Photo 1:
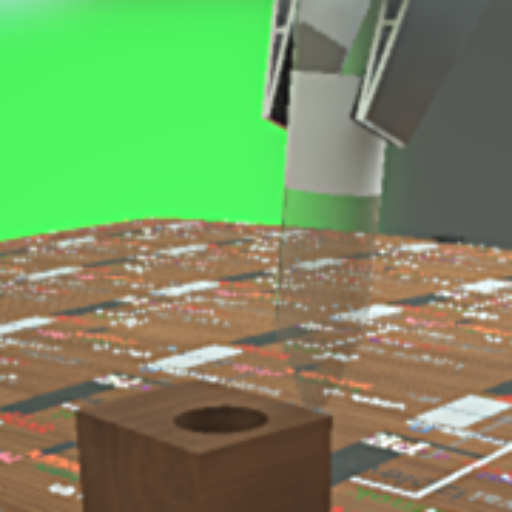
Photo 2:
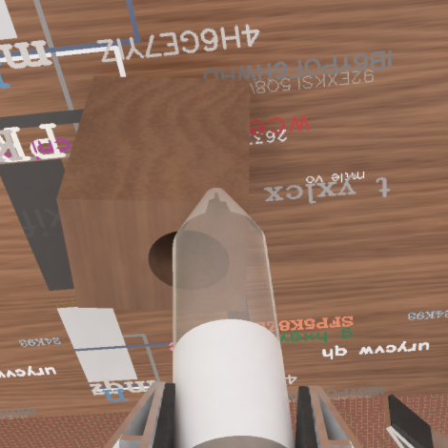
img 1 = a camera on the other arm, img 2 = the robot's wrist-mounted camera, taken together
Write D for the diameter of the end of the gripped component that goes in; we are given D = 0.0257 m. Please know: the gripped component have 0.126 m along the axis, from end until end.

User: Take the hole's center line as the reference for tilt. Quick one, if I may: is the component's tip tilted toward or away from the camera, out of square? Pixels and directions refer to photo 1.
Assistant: Away
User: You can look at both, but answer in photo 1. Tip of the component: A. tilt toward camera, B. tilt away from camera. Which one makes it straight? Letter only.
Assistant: A
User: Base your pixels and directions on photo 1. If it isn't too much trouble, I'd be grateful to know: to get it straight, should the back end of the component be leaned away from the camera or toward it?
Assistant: Away
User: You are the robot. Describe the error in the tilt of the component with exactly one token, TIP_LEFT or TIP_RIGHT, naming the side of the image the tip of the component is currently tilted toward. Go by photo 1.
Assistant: TIP_LEFT
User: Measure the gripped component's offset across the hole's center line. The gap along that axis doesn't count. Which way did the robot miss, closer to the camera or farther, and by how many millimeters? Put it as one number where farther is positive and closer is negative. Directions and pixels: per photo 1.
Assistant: +11.6 mm
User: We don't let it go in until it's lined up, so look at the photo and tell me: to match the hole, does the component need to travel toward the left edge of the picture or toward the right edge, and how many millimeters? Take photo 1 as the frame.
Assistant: Toward the left edge, 26.0 mm
